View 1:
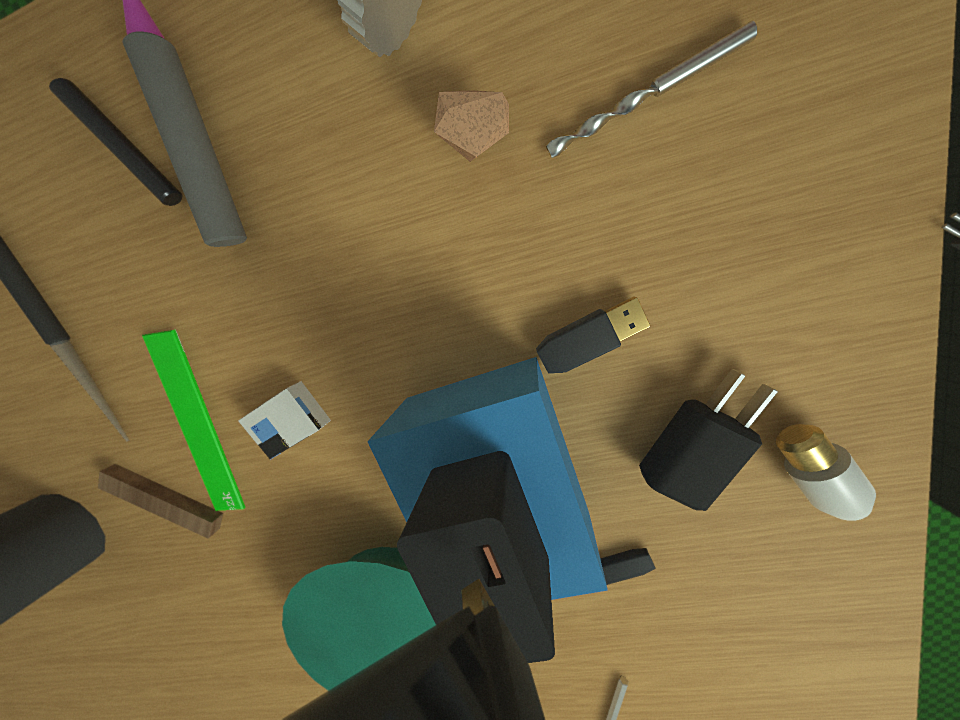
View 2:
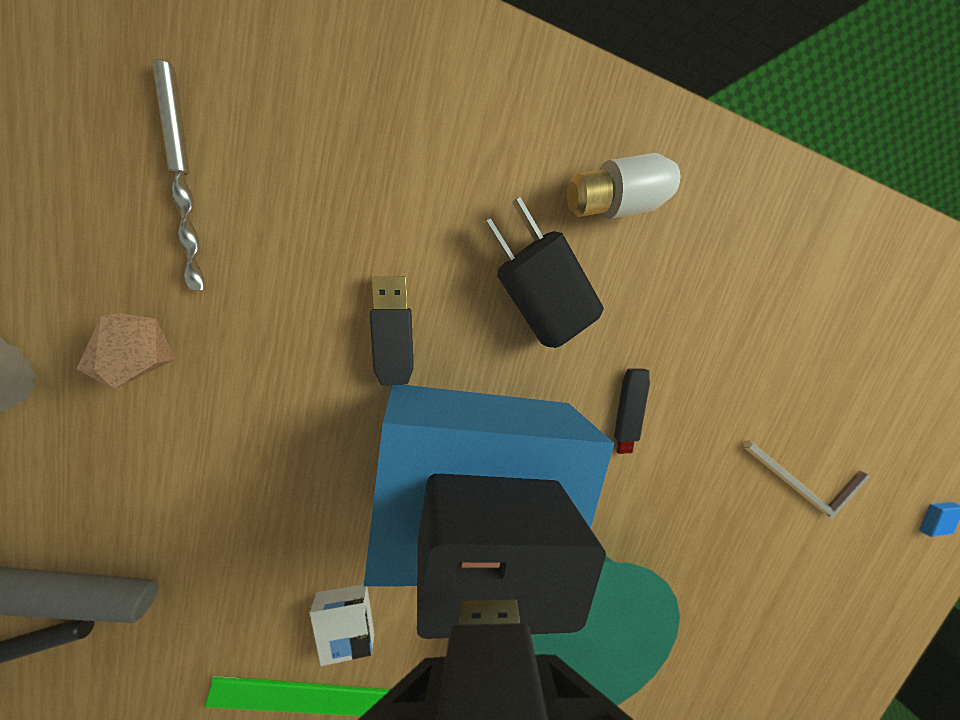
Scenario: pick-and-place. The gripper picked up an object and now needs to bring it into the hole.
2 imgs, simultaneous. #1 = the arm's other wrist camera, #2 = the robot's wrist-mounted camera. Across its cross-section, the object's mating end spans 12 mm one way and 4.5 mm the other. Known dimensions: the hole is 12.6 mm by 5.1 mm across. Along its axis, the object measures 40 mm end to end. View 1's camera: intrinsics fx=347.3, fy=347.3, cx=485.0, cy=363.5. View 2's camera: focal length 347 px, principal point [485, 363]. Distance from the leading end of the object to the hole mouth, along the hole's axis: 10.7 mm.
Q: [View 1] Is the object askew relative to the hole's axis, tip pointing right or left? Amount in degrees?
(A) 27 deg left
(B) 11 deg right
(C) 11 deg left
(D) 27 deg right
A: C
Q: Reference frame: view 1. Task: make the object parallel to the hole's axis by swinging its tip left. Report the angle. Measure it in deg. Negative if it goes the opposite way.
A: -11
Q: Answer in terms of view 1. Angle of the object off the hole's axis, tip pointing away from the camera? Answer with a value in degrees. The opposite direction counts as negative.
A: 21
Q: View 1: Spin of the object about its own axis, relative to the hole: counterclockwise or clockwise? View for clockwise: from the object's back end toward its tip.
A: counterclockwise
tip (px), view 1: [483, 607]
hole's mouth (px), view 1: [488, 566]
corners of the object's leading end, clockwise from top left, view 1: [460, 589], [478, 577], [505, 625], [488, 637]
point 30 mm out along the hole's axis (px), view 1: [468, 718]
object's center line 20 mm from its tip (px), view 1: [497, 688]
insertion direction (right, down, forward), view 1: [0.12, -0.28, 0.95]
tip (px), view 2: [489, 610]
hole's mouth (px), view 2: [481, 570]
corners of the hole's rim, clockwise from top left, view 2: [457, 562], [507, 562], [503, 579], [454, 579]
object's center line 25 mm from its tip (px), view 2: [491, 712]
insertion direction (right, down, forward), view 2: [-0.18, -0.25, 0.95]
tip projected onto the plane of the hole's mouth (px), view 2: [481, 570]
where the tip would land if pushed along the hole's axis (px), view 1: [488, 566]
